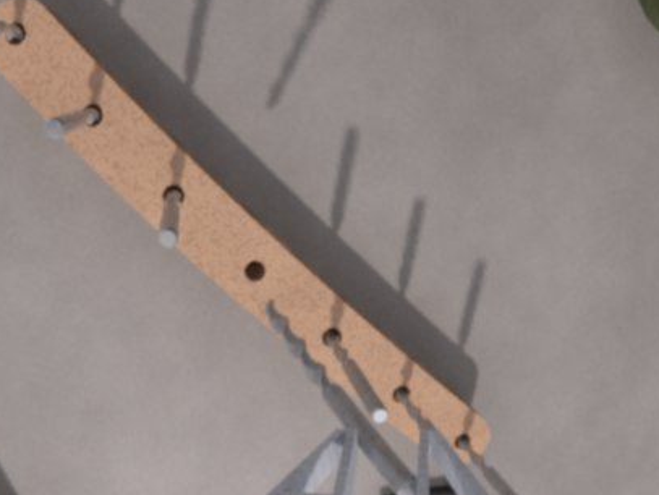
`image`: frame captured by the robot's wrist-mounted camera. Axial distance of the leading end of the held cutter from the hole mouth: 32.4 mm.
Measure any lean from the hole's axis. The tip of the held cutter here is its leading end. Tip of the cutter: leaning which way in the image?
Left

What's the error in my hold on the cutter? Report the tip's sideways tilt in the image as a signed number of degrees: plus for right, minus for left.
-7.7°

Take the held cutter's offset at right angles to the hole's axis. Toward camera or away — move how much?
1 mm away from the camera.

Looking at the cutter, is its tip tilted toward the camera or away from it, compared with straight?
toward

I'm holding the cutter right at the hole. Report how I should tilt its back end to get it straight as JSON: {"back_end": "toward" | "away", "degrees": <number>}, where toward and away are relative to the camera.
{"back_end": "toward", "degrees": 11.4}
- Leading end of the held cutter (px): (269, 306)
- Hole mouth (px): (255, 271)
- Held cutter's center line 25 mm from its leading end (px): (310, 363)
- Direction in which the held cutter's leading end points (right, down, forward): [-0.53, -0.28, 0.80]
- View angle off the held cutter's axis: 32.6°
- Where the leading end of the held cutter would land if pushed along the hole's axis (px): (254, 267)
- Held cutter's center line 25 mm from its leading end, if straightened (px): (286, 349)
